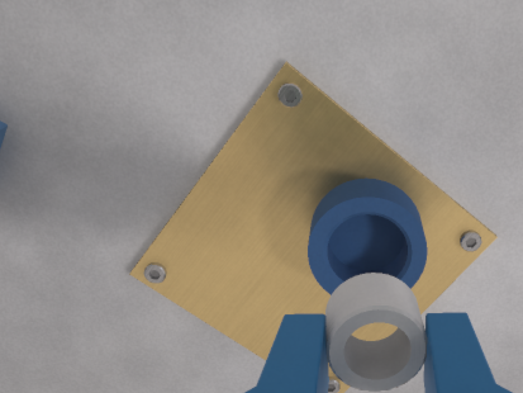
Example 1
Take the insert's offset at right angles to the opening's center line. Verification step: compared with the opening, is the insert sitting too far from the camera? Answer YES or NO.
NO
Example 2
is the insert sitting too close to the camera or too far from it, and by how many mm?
too close to the camera, 0.8 mm
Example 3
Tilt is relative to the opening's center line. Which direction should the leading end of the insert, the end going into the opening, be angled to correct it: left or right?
right
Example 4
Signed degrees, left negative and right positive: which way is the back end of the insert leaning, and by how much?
+3°
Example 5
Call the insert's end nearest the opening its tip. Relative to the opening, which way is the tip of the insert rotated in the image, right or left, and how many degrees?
Left, 3 degrees
